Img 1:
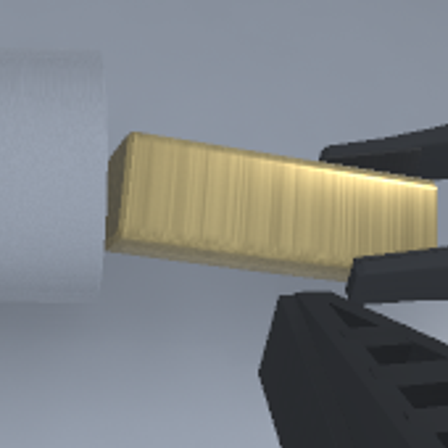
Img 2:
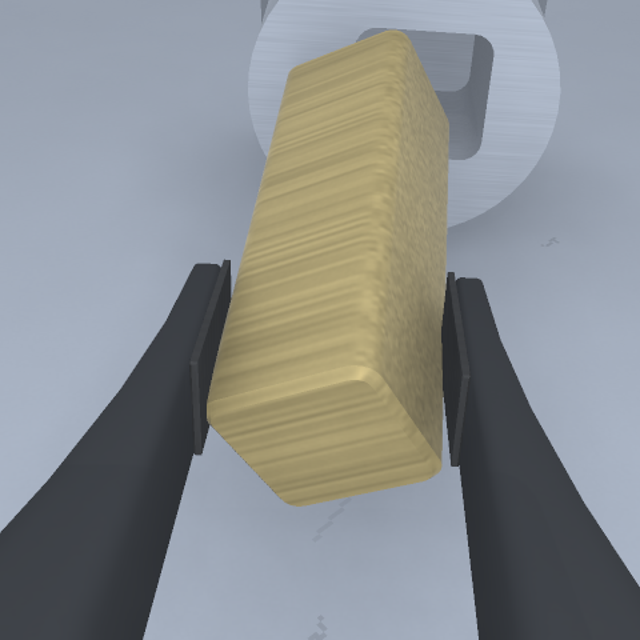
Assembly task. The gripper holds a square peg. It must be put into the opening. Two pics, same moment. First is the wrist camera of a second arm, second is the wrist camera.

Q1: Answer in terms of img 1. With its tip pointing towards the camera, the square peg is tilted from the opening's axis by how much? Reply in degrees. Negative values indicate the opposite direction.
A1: 4
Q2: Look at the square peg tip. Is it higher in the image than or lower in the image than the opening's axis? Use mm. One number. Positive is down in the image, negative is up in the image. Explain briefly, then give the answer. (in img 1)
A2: Tip at (113, 192), opening at (95, 162)
Gap along the axis ≈ 3.6 mm
Pushed straight in, it lands at (97, 192)
Its miss has a component of 29.3 px down in the image
Scale that way ≈ 4.22 px/mm
Offset = 29.3 / 4.22 = 6.9 mm
So: 6.9
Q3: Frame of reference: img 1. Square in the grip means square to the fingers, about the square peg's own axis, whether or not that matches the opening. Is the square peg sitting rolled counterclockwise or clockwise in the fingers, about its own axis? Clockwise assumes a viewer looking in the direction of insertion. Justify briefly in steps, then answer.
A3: Across its tip, its midline runs from (107, 239) to (117, 146)
Square in the fingers, that would run from (113, 229) to (112, 158)
So it's rolled about 28° counterclockwise
So: Counterclockwise
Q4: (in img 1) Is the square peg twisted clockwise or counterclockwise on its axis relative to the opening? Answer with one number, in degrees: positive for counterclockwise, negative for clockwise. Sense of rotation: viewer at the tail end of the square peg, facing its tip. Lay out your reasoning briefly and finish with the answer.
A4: Across its tip, its midline runs from (107, 239) to (117, 146)
Matched to the opening, that would run from (113, 229) to (112, 157)
So it's rolled about 28° counterclockwise
So: 28
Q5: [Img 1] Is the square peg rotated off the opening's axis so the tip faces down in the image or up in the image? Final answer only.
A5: Up
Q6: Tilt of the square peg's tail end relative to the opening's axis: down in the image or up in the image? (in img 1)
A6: Down
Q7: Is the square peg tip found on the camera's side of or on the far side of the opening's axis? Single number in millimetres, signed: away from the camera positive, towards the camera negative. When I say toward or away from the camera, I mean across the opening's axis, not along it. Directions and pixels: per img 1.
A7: -6.9
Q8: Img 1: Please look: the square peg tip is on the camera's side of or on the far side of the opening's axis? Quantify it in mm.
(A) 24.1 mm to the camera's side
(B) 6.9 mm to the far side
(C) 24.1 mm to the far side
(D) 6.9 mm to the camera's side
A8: D
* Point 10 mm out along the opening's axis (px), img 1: (136, 163)
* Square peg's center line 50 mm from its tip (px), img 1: (308, 221)
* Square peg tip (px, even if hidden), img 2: (370, 99)
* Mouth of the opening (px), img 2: (420, 97)
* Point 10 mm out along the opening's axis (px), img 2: (421, 119)
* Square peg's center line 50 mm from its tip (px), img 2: (346, 281)
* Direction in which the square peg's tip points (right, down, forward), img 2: [0.05, -0.72, 0.69]
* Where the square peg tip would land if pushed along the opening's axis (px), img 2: (370, 91)
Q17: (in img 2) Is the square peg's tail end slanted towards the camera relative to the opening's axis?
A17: No
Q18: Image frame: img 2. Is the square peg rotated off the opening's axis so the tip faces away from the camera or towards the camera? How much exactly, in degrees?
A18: Towards, 8°
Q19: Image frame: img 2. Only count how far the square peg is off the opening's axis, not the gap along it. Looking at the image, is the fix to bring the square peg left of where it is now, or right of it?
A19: The fix is to bring it right.
